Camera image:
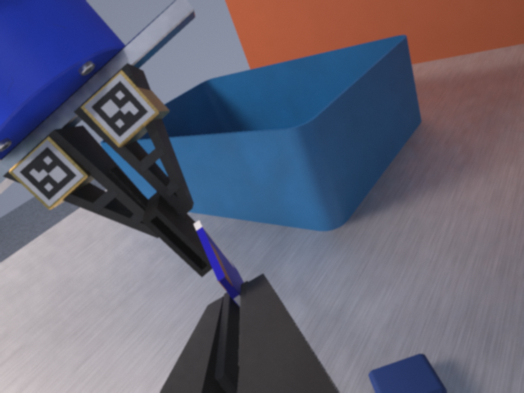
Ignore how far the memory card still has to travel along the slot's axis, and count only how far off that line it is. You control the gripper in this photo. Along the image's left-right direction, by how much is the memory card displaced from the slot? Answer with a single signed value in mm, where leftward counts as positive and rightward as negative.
-11.6 mm
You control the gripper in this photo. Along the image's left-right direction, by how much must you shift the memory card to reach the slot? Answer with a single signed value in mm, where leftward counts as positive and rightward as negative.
+11.6 mm
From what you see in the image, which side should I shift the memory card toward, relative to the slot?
The left
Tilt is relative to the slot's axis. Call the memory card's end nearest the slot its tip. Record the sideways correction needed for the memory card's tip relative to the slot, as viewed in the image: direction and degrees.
Right, 9.4°
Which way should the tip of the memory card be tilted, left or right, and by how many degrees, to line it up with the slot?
Right, 9.4 degrees
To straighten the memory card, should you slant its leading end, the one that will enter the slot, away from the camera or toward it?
away
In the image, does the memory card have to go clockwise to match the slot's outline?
No.
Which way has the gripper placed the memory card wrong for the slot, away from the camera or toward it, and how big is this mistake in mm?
Away from the camera, 0.8 mm.
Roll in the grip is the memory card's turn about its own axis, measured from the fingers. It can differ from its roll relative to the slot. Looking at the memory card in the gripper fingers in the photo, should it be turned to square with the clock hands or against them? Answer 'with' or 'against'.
against
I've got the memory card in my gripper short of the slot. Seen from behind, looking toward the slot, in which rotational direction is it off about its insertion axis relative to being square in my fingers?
Clockwise
